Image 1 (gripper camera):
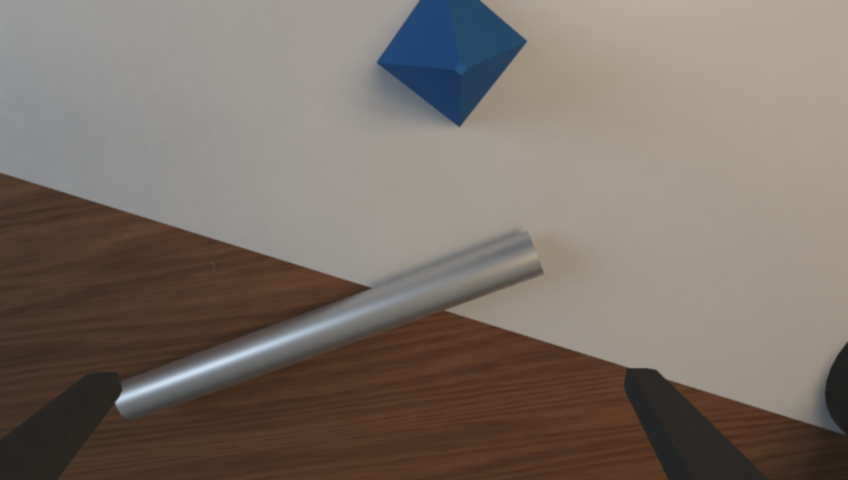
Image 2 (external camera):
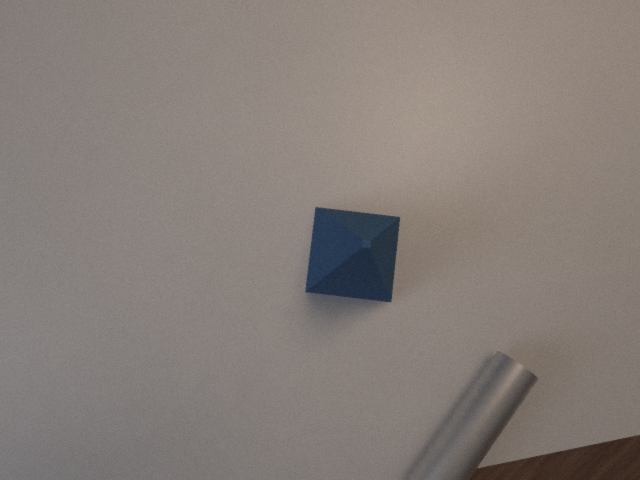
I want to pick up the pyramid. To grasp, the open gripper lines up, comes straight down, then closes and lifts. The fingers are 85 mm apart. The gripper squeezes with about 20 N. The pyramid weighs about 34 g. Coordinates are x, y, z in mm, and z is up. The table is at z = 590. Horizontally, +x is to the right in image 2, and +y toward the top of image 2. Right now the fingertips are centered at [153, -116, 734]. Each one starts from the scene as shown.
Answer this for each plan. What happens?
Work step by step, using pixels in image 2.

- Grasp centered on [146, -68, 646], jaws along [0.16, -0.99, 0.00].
Open fingertips: [338, 121] and [378, 361]
Their height above the table: 56 mm
Way in: clear.
The fingers overlap it by 7 mm from their tips.
Width at the pads: 7 mm
Once gripped, the pads press on it about 20° from head-on.
Weight: about 34 g
Center of mass: [355, 252], 2 mm horizontally from the middle of where it's gripped
The pads can hold that.
Answer: It's held firmly, and lifts cleanly.

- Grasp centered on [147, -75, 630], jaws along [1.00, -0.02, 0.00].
Open fingertips: [247, 258] and [468, 262]
Their height above the table: 40 mm
Way in: clear.
The fingers overlap it by 20 mm from their tips.
Width at the pads: 16 mm
Once gripped, the pads press on it about 20° from head-on.
Weight: about 34 g
Center of mass: [355, 252], 5 mm horizontally from the middle of where it's gripped
The pads can hold that.
Answer: It's held firmly, and lifts cleanly.
